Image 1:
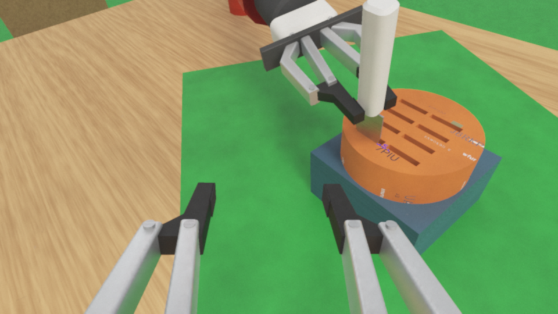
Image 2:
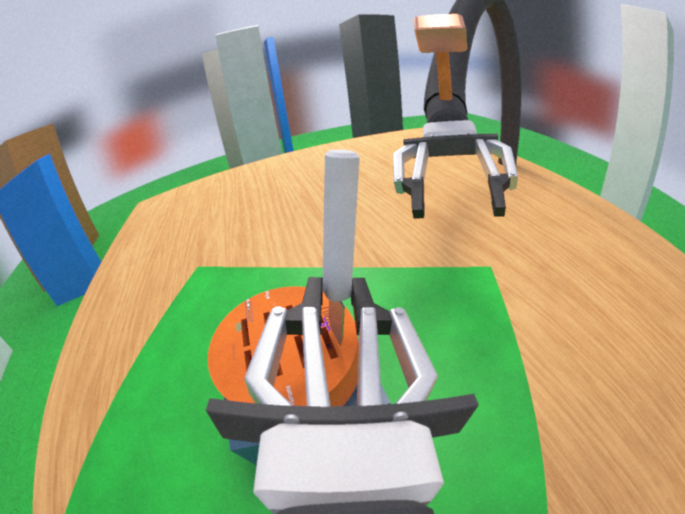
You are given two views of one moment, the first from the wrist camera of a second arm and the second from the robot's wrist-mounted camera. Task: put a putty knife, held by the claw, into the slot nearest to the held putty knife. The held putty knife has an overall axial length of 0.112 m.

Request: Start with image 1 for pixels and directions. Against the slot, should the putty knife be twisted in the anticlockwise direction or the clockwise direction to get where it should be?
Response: clockwise
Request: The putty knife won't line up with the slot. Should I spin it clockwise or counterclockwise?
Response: Spin it 3° clockwise.
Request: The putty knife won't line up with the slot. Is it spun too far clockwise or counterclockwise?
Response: It's spun 3° too far counterclockwise.
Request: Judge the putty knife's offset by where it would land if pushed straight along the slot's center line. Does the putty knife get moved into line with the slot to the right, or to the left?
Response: right
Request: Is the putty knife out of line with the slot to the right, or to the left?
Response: left
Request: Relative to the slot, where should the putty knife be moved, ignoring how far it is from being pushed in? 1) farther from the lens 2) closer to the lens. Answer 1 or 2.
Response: 1
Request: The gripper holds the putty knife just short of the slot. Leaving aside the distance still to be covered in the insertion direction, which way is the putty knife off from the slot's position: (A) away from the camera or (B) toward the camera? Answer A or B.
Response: B
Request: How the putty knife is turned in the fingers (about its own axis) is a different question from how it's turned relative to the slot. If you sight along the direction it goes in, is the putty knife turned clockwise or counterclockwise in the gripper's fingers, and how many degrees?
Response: Counterclockwise, 19 degrees
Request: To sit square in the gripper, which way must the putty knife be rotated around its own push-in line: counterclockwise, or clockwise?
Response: It must be rotated clockwise, by 19 degrees.
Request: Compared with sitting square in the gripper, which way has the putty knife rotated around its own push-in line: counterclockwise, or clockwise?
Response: It has rotated counterclockwise, by 19 degrees.
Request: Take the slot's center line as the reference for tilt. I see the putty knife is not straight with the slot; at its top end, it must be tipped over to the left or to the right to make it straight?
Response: It must be tipped to the right.
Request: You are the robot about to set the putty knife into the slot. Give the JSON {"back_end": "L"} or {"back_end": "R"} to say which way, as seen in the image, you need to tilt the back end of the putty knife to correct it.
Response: {"back_end": "R"}
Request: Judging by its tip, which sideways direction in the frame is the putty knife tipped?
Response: Right
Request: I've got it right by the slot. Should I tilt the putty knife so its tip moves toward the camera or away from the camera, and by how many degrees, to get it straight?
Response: Tip toward the camera, 13°
